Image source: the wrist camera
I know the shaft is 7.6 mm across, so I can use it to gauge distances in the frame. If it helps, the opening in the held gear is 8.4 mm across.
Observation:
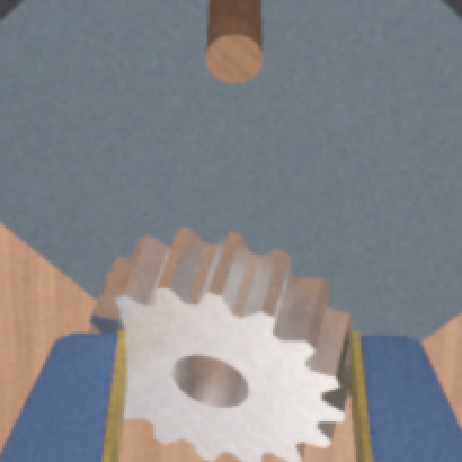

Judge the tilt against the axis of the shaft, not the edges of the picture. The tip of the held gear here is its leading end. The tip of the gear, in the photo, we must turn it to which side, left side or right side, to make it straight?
left

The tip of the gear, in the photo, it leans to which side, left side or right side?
right

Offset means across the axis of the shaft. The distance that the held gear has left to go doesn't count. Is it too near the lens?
No

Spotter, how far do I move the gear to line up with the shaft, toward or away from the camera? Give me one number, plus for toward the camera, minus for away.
+10.0 mm

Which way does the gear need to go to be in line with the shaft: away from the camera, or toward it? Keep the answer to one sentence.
It needs to go toward the camera.

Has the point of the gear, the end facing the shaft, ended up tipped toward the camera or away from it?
Toward the camera

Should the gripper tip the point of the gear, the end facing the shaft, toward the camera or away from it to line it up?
Away from it
